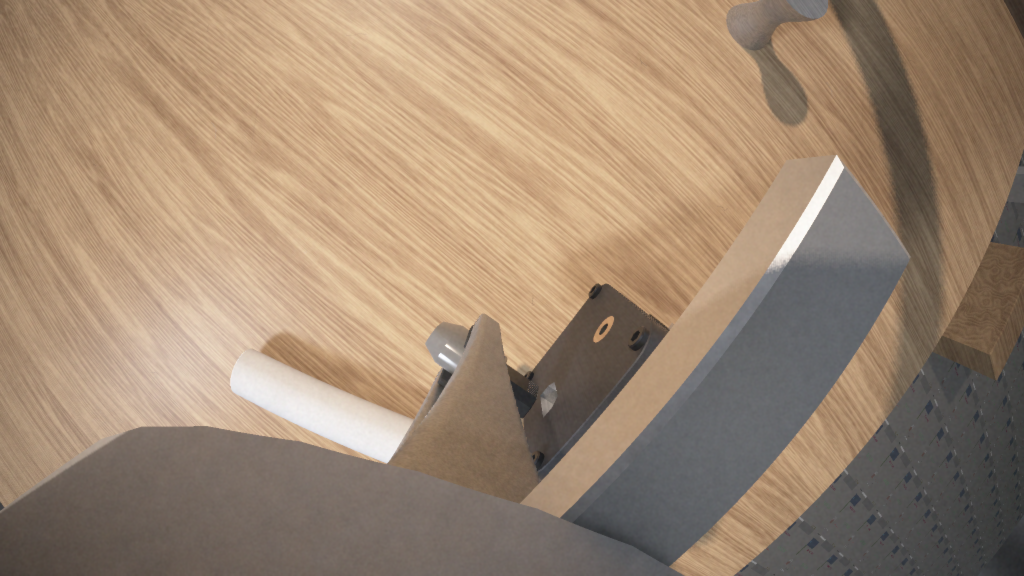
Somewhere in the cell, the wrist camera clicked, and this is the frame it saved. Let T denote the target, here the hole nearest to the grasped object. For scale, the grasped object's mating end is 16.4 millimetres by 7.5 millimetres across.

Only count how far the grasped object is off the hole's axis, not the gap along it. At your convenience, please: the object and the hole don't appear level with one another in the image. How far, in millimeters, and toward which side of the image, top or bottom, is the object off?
Toward the bottom, 4.0 mm

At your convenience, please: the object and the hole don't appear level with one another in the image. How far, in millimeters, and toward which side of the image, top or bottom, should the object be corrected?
Toward the top, 4.0 mm

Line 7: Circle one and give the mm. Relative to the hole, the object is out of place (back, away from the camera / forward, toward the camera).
Forward, toward the camera, 2.1 mm

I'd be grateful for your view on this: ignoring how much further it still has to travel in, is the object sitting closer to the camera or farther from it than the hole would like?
closer

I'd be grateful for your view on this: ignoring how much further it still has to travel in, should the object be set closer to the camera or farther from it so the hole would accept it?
farther

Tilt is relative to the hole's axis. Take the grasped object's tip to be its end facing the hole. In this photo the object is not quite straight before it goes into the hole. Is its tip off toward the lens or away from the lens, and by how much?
Toward the lens, 8°

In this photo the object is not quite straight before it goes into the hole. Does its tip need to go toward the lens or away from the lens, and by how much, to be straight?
Away from the lens, 8°
